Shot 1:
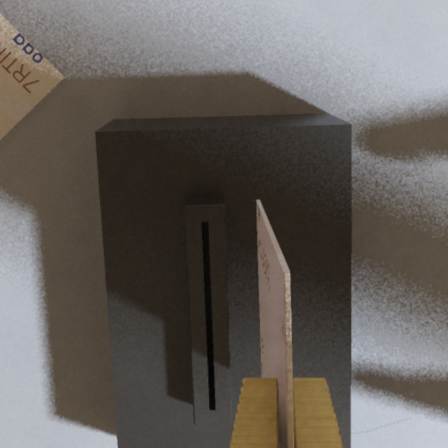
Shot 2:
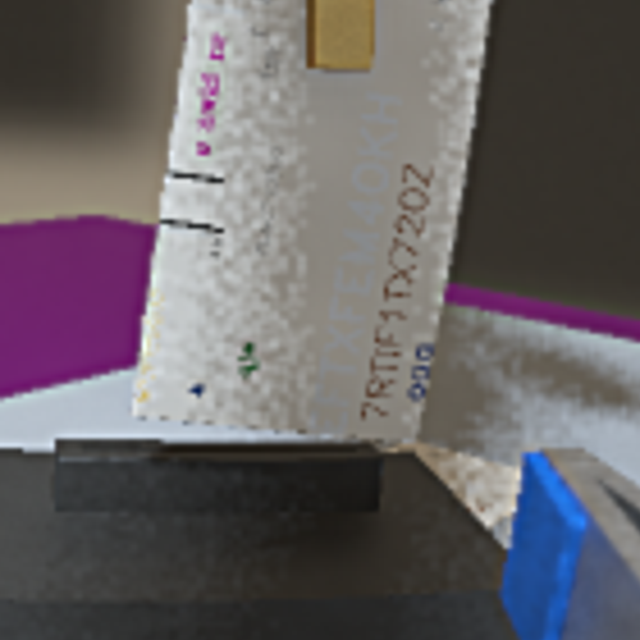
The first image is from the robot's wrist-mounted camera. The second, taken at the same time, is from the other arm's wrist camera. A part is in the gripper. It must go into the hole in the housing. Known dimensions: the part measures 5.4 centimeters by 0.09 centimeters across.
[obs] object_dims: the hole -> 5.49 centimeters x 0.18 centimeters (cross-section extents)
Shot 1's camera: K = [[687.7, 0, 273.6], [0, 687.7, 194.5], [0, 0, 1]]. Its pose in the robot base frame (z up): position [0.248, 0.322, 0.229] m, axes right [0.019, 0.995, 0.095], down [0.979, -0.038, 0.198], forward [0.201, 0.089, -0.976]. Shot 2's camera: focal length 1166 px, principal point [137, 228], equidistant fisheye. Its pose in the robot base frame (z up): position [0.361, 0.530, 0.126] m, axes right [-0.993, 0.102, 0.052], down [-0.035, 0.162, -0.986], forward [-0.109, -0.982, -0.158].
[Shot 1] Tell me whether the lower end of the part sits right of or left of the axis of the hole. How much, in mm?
14.4 mm right
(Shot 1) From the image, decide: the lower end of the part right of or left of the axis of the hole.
right
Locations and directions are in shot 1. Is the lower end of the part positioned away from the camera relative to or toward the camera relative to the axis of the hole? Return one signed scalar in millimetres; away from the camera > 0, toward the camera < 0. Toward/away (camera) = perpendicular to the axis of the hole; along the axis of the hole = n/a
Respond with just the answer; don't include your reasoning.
-6.4
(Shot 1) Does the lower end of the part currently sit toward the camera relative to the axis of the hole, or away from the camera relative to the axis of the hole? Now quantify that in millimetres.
6.4 mm toward
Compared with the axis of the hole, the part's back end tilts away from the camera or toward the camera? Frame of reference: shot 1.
toward
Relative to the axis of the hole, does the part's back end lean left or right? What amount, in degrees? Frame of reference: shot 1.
1.0 degrees left
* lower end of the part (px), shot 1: [260, 301]
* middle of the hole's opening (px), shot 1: [208, 318]
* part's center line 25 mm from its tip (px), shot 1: [266, 330]
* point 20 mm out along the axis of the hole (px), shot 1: [209, 348]
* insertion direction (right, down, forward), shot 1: [-0.09, -0.20, 0.98]
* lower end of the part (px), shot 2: [276, 430]
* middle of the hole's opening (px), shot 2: [220, 449]
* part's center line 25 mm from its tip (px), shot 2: [300, 297]
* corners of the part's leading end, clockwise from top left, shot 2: [138, 415], [406, 441], [408, 443], [138, 417]
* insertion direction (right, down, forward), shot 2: [-0.05, 0.99, 0.16]
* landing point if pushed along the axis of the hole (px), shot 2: [272, 474]
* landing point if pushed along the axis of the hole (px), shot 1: [258, 290]
